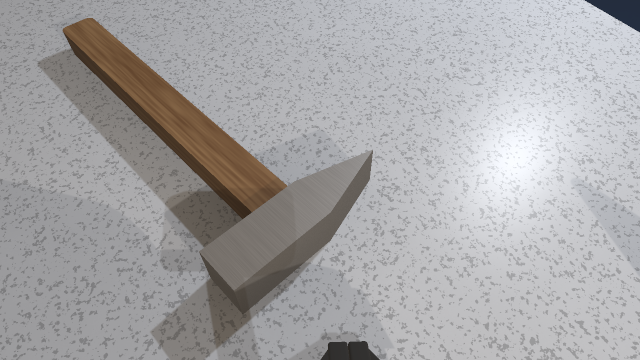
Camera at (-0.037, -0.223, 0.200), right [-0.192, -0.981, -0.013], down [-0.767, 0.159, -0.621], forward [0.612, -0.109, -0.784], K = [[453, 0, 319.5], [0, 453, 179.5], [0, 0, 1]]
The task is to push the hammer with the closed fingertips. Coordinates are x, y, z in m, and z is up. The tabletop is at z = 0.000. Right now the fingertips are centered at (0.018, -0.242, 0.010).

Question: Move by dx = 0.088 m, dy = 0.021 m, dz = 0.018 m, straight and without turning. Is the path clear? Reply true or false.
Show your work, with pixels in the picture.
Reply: Path of the gripper's tip: (347, 359) to (265, 174)
Height above the table: 0.010 m to 0.029 m
After 0.045 m, a finger hits the hammer at (287, 246).
Answer: false
